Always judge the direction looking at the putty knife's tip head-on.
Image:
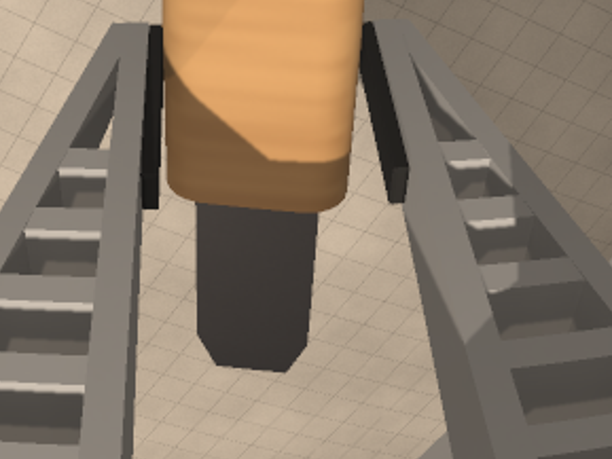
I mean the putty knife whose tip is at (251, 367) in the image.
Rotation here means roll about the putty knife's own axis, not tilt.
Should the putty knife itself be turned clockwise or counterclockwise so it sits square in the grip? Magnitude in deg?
10° clockwise
